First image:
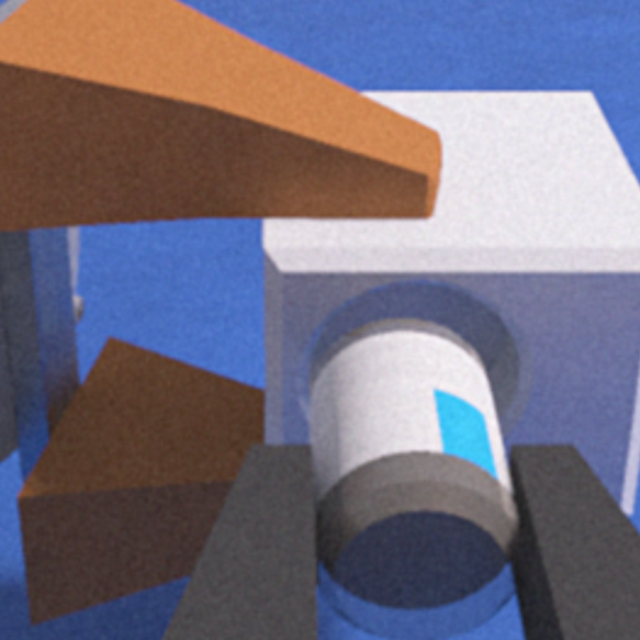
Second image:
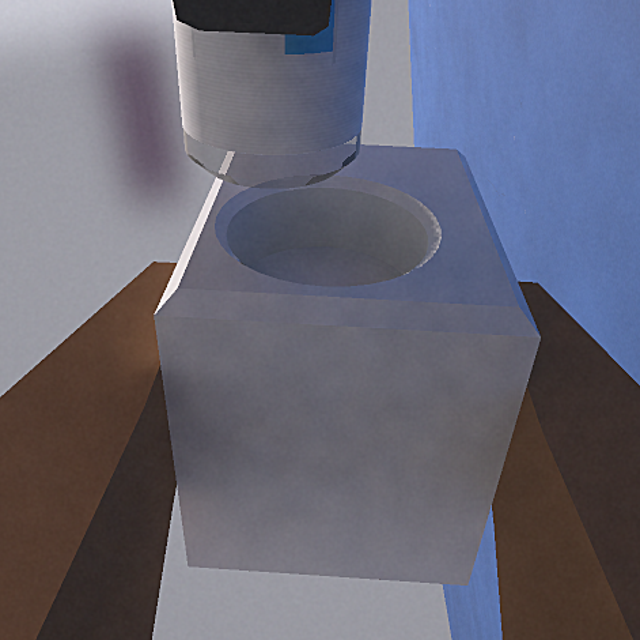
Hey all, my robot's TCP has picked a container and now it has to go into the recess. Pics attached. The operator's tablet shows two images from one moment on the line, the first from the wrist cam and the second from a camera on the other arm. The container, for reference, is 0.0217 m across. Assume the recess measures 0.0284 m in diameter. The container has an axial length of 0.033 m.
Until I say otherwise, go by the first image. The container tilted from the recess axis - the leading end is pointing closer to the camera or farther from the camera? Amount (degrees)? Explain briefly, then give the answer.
If it were straight, the container would be seen about 36° from end-on
It's seen about 36° from end-on
Its rear end leans 36 - 36 = 0°
Answer: 0°
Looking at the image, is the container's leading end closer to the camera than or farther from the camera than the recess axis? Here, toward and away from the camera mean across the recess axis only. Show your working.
The first image: leading end at [397, 383], recess at [415, 381]
The second image: leading end at [273, 158], recess at [327, 222]
Let g be the gap along the axis, d the offset away from the first image's camera, and s the offset to the right in the first image
s ≈ -2.3 mm
In the first image it looks 0.0 mm out along the axis: 0.59 g + 0.81 d + 0.01 s = 0.0
In the second image it looks 7.7 mm out along the axis: 0.88 g + 0.07 d + 0.48 s = 7.7
Solving: g = 10.6 mm, d = -7.7 mm
Answer: closer
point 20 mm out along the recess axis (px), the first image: [429, 480]
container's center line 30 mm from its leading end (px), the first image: [418, 555]
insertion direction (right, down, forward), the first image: [0.00, -0.43, 0.90]
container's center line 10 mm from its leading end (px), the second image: [272, 79]
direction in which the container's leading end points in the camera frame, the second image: [-0.03, 0.85, 0.52]
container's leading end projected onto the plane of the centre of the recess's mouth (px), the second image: [273, 231]
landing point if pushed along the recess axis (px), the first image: [391, 335]
